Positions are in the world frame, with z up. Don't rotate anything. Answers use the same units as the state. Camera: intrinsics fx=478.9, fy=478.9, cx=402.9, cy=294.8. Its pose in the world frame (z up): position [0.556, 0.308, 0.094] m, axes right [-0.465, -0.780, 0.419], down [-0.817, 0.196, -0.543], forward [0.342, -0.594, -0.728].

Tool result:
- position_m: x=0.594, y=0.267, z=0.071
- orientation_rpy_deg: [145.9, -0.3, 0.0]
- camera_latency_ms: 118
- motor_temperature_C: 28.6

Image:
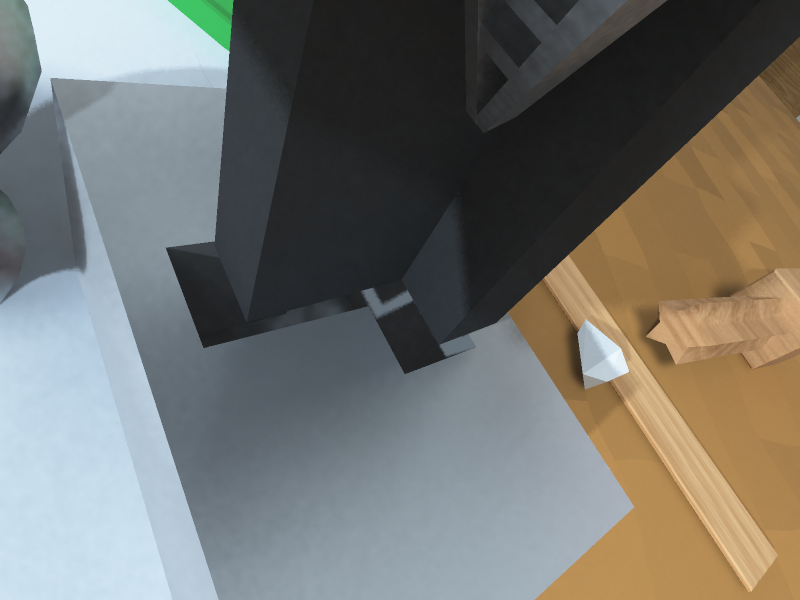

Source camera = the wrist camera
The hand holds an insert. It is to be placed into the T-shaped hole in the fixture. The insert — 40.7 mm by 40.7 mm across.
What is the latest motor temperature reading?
28.6 C
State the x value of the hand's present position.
0.594
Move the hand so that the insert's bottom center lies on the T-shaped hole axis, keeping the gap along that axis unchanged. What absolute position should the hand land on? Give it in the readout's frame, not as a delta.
x=0.594, y=0.272, z=0.071
